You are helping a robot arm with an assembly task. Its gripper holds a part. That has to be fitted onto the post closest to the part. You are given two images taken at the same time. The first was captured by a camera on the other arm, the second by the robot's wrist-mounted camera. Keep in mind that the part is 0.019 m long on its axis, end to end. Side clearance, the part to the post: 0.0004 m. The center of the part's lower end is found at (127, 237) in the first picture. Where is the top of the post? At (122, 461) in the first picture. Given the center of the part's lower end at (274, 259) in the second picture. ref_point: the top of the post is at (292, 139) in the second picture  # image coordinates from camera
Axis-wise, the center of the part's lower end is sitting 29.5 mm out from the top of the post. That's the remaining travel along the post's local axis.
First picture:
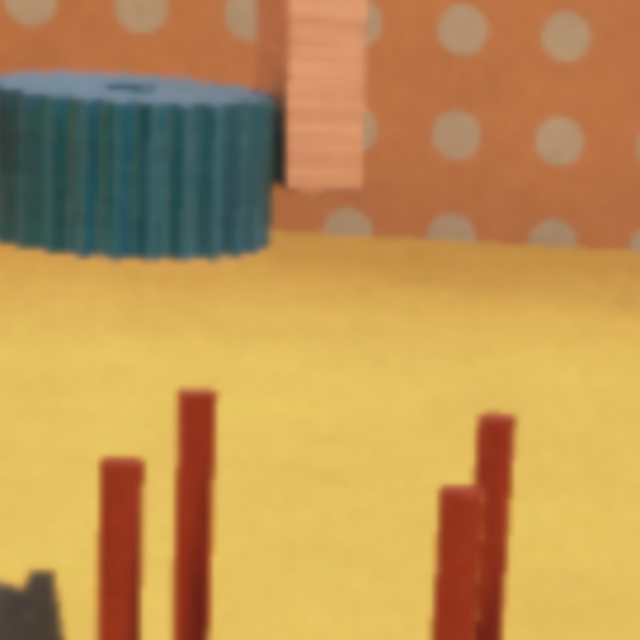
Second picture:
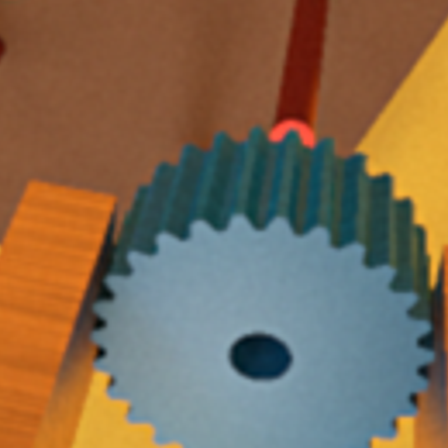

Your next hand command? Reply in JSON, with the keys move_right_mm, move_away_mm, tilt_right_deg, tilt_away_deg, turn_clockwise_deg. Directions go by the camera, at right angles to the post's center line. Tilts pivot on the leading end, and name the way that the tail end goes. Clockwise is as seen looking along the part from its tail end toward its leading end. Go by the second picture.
{"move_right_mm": 0.1, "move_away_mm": -0.3, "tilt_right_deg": 0, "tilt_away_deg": 0, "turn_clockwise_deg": 0}
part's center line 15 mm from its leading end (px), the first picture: (129, 119)
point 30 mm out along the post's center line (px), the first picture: (126, 234)
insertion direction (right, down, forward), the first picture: [-0.08, 0.96, 0.26]
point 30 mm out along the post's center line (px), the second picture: (275, 260)
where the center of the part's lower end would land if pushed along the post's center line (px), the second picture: (291, 141)
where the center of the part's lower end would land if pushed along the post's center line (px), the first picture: (122, 460)
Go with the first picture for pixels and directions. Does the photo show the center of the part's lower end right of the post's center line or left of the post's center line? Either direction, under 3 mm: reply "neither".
neither
